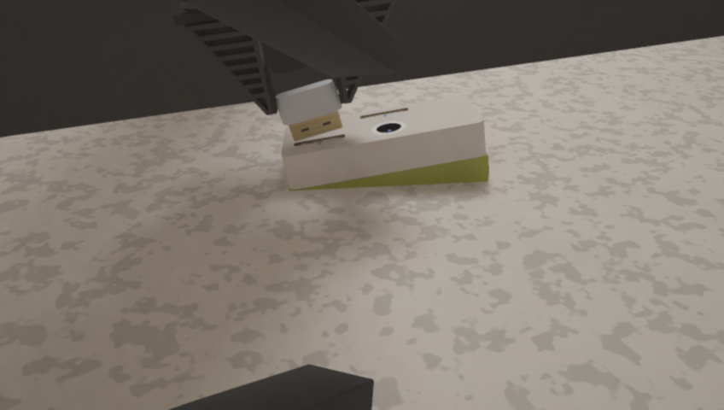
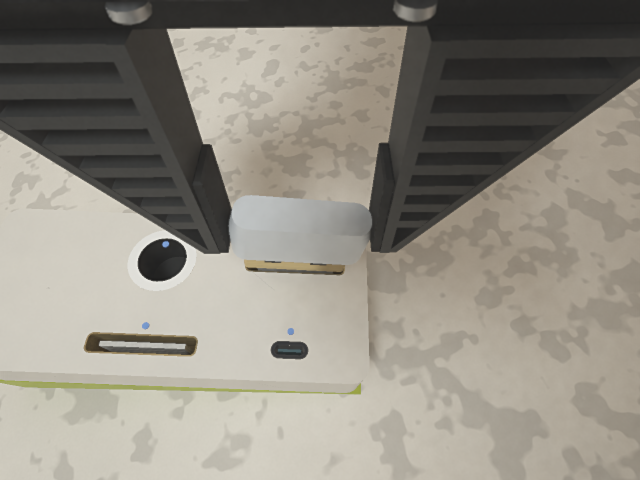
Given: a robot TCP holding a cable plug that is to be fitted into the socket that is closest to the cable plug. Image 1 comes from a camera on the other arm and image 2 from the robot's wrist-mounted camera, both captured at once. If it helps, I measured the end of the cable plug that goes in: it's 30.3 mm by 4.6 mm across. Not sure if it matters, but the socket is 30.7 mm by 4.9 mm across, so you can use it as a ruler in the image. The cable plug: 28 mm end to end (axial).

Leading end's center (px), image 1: (318, 133)
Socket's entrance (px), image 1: (319, 140)
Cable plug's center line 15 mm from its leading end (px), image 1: (310, 110)
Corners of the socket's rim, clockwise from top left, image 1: (294, 143), (344, 134), (344, 137), (294, 146)
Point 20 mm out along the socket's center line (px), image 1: (312, 108)
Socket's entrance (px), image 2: (295, 265)
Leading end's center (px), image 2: (294, 263)
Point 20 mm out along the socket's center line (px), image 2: (293, 234)
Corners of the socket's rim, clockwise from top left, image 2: (247, 255), (343, 260), (343, 274), (246, 270)
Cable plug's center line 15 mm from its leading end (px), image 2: (298, 240)
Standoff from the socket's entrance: 3.8 mm
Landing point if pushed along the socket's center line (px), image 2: (294, 268)
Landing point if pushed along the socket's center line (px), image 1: (319, 139)

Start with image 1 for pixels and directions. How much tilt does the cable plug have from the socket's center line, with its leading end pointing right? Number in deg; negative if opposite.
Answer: 6

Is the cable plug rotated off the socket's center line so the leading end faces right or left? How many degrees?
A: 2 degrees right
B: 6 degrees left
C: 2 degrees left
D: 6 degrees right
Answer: D

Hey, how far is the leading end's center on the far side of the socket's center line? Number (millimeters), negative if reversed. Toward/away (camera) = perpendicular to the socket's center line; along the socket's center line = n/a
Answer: 1.0

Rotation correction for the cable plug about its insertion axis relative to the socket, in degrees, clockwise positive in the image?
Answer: +2

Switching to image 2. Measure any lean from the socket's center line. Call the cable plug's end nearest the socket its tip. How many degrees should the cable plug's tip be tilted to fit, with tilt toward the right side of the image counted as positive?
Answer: 6°

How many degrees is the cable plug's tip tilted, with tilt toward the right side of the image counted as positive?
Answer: -6°

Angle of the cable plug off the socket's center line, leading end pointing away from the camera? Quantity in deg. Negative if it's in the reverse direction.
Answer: 1
